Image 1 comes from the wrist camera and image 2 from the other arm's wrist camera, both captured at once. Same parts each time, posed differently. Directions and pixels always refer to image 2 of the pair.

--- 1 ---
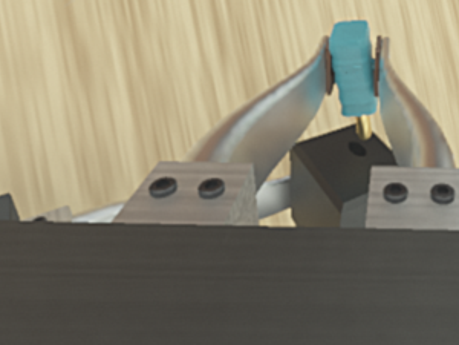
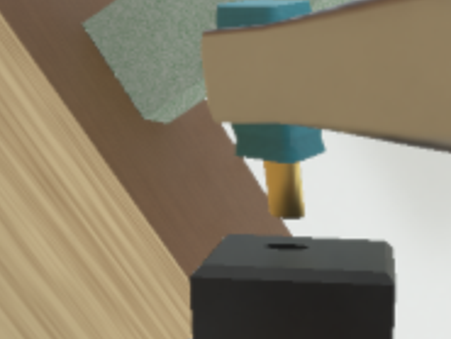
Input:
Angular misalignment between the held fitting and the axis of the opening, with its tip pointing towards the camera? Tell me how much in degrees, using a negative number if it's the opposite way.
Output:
-8

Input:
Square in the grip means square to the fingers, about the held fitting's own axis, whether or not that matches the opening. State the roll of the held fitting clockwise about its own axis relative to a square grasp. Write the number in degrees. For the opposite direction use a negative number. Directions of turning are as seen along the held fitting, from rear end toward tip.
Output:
0
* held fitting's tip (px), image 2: (287, 214)

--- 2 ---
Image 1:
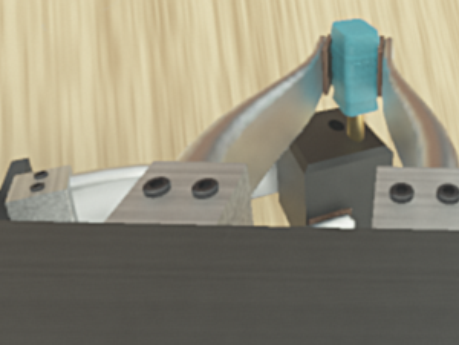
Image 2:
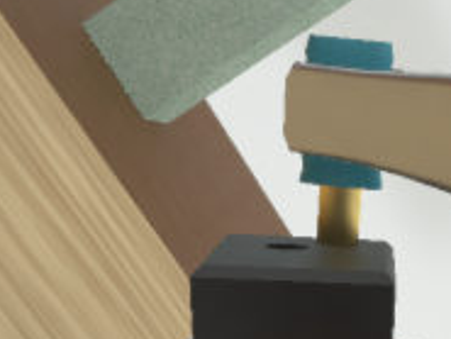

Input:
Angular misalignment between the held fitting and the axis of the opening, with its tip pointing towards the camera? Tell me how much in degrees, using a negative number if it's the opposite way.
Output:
-2

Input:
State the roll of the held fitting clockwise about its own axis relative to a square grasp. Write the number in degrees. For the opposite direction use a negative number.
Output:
-28
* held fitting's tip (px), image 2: (337, 243)

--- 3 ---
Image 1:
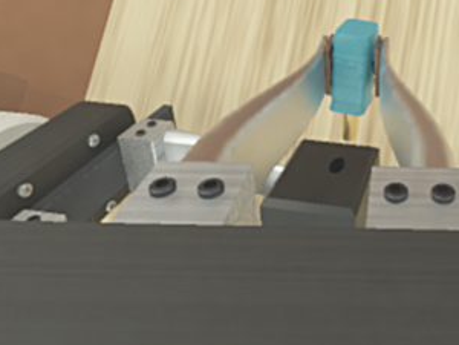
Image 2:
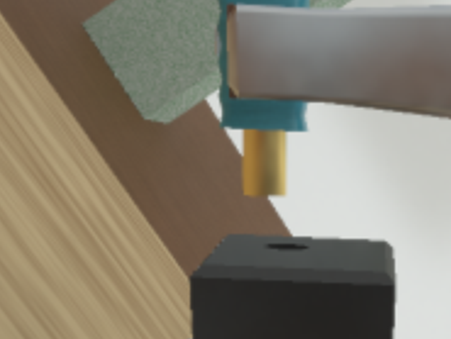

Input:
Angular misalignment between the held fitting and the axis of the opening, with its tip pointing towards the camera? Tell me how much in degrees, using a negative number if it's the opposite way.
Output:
4

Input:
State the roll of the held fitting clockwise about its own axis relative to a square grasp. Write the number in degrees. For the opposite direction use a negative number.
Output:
11
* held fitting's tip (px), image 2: (264, 195)

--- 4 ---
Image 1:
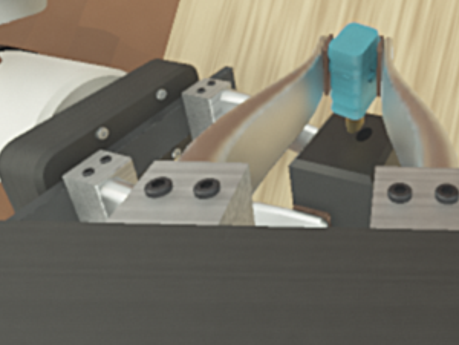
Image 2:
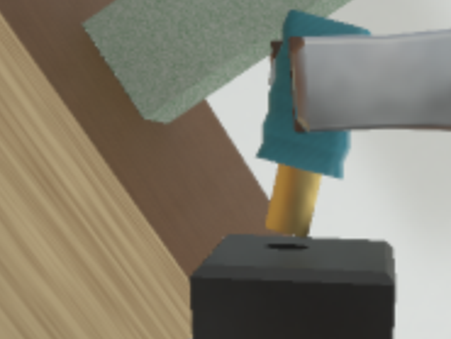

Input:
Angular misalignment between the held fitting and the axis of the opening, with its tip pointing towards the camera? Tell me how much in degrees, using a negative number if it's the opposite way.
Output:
5

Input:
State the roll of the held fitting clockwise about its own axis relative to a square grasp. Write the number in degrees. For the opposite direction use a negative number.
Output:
23
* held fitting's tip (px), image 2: (286, 232)

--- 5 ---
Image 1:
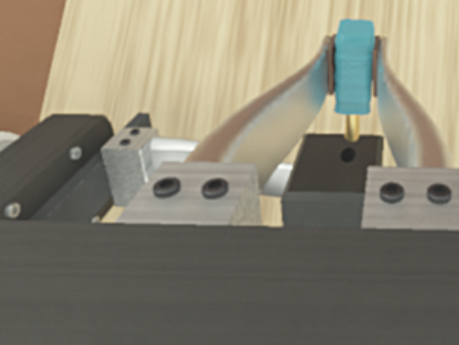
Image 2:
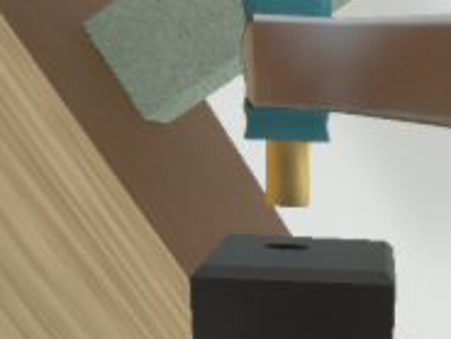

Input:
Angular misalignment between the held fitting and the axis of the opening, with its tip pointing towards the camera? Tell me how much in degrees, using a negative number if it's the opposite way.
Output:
2

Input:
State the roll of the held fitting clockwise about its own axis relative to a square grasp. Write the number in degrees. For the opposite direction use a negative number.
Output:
-3
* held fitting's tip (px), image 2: (287, 205)

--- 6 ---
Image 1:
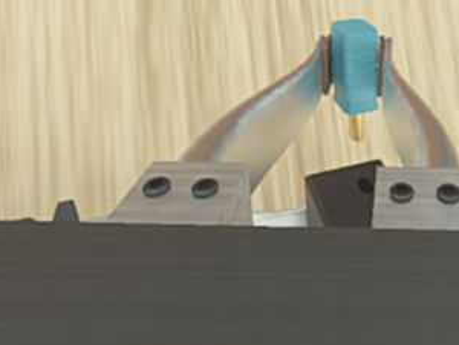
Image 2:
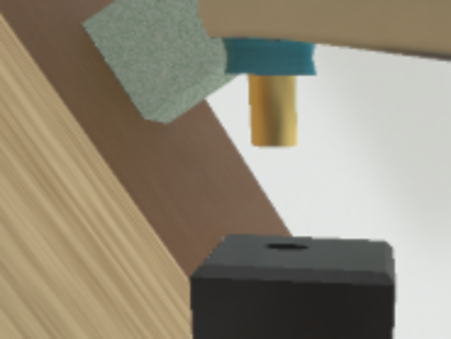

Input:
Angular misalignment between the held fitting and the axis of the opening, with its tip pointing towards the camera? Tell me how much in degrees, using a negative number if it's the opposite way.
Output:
0

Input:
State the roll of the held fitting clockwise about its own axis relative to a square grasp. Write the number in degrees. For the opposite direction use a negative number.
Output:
-27
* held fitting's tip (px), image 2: (274, 146)
